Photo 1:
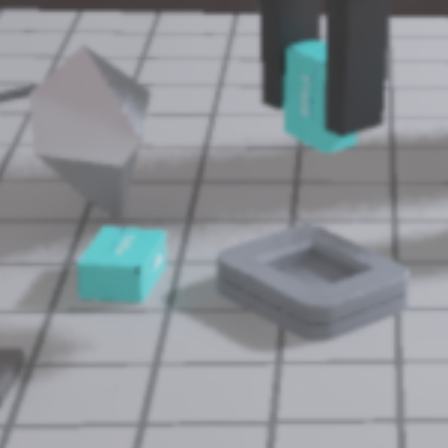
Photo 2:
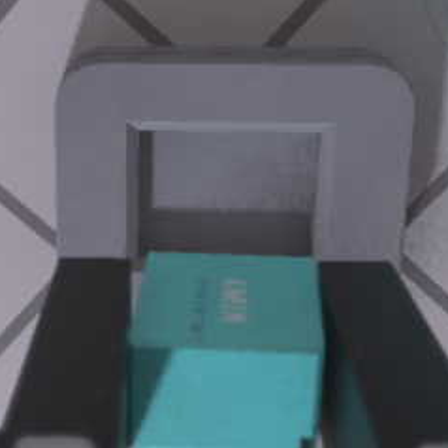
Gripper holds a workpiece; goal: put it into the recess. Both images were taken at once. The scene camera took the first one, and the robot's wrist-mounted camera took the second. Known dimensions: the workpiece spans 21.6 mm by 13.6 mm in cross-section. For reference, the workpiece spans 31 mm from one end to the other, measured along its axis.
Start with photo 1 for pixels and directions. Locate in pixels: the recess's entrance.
(314, 263)
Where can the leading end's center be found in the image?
(319, 139)
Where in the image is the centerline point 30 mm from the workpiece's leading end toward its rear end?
(324, 55)
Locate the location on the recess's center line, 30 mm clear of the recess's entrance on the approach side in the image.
(314, 181)
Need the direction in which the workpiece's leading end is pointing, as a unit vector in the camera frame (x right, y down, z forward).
[-0.12, 0.93, 0.35]
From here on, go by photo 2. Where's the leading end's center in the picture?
(229, 301)
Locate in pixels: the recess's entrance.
(227, 199)
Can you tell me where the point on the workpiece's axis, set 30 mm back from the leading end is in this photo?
(222, 397)
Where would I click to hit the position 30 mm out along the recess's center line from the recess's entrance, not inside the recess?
(237, 259)
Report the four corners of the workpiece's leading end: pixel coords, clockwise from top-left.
(153, 254), (309, 260), (303, 348), (152, 341)
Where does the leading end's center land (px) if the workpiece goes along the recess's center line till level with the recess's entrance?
(216, 202)
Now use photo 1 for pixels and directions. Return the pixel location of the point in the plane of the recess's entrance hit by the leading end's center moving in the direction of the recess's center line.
(318, 264)
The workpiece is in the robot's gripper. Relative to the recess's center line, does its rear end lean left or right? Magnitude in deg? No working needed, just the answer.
Right, 3°
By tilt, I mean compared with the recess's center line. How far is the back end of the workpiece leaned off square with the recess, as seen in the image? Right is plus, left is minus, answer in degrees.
3°
